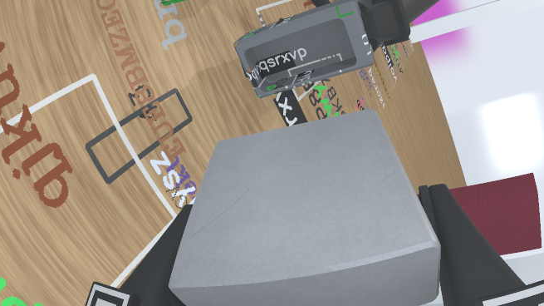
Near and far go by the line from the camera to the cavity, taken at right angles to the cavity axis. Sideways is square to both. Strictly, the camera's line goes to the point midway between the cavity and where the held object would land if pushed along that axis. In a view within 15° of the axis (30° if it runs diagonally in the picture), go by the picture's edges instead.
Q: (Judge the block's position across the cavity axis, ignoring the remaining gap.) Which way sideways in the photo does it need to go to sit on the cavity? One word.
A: left
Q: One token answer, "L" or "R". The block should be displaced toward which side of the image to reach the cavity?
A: L
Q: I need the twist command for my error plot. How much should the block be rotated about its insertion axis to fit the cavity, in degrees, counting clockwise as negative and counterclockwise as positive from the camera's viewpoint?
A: 9°
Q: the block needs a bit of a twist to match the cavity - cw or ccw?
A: ccw
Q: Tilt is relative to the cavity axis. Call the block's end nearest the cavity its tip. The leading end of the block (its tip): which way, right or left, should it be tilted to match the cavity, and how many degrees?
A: Right, 8°
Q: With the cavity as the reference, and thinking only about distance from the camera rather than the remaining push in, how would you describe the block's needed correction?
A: Closer to the camera
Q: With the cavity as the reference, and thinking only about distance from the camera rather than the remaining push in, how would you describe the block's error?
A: Further from the camera than the target
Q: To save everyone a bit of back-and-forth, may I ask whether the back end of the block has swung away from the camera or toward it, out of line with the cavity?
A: Toward
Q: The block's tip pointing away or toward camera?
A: away
